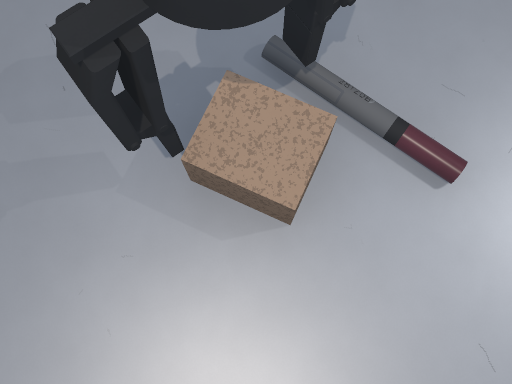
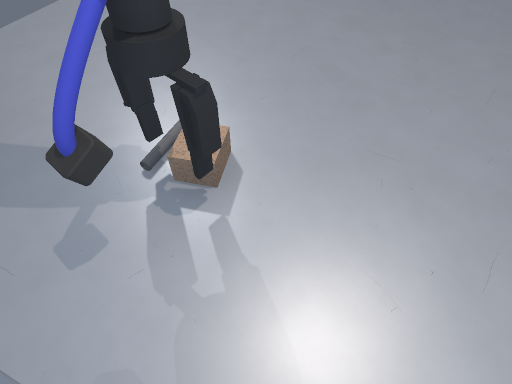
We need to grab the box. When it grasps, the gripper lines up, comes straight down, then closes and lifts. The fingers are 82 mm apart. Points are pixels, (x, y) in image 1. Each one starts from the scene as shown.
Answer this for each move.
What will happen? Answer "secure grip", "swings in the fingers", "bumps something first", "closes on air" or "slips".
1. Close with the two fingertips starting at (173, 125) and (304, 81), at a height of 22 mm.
slips
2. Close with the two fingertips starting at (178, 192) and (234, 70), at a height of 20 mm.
secure grip
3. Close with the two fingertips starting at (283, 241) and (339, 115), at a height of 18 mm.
secure grip
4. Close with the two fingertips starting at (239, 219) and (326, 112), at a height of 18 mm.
secure grip
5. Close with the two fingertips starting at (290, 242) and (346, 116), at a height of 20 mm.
secure grip
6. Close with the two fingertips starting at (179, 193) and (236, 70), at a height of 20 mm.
secure grip
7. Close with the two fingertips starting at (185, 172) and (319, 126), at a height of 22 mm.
bumps something first
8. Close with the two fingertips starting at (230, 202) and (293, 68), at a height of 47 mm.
closes on air
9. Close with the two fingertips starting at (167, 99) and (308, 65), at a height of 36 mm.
slips
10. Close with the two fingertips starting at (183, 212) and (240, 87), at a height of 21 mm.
secure grip
